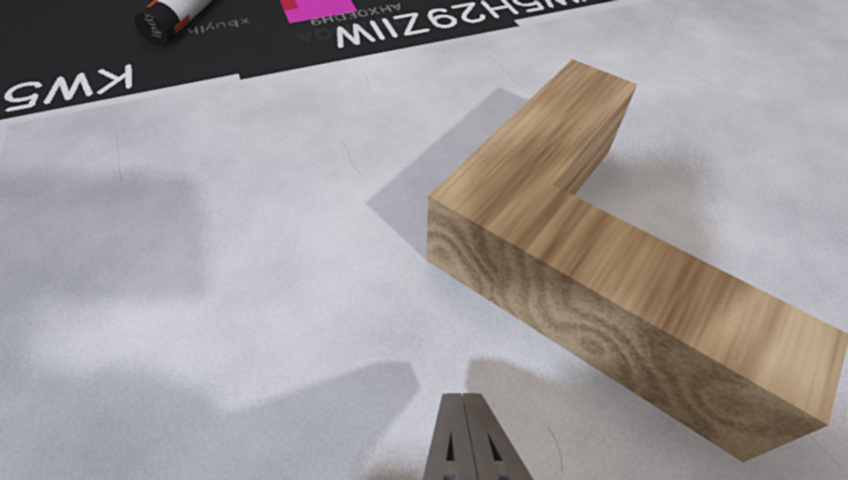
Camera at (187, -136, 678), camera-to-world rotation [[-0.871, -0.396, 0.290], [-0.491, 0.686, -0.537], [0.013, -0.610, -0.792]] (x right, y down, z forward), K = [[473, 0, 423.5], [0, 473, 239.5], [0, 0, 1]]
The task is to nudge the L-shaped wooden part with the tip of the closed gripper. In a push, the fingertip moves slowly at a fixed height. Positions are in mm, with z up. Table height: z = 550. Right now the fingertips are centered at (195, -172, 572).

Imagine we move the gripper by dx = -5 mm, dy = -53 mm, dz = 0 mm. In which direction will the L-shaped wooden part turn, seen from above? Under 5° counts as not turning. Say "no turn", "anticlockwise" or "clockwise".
no turn

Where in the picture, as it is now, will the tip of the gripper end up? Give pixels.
(561, 250)

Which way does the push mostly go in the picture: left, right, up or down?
up
